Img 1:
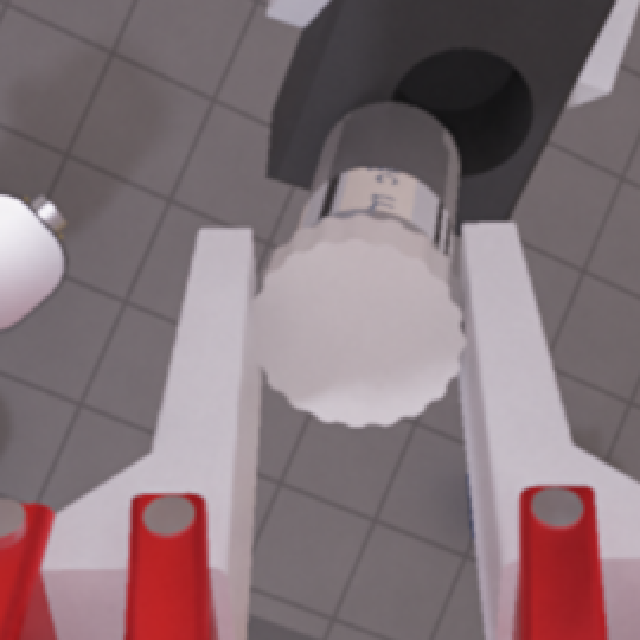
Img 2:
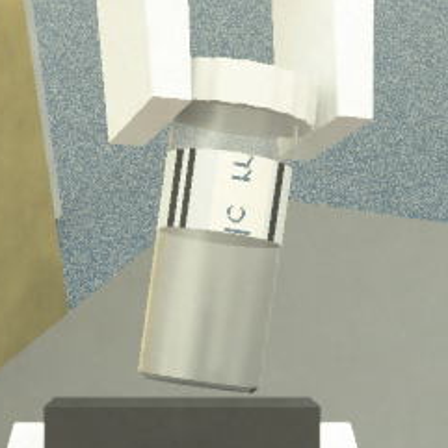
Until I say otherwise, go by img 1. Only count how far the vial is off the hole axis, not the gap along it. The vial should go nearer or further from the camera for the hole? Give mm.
Nearer, 5.7 mm.
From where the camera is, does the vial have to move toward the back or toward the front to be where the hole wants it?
front
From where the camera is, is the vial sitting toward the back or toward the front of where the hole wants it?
back
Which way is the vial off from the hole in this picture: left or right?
left
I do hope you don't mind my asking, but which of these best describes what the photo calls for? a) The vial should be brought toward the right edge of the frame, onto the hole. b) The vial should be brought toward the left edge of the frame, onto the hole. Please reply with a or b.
a
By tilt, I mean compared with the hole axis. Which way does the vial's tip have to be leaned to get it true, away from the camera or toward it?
Toward
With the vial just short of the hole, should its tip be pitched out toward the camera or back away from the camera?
Out toward the camera
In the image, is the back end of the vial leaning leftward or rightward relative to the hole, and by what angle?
Leftward, 6°
